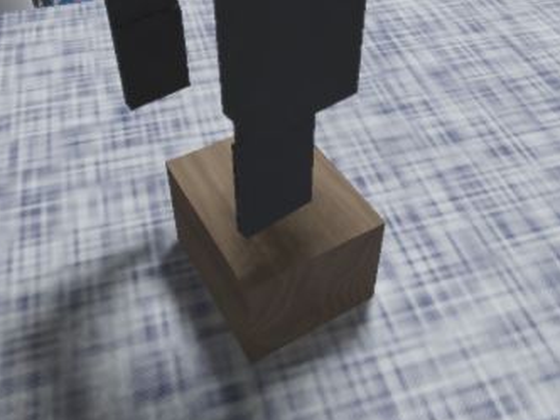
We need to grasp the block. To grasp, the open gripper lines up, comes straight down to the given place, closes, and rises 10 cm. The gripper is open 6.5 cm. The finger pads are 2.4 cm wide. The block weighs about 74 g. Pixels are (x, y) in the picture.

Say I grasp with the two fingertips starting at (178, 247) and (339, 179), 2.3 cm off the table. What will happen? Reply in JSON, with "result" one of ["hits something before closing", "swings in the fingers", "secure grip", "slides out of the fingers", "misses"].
{"result": "secure grip"}
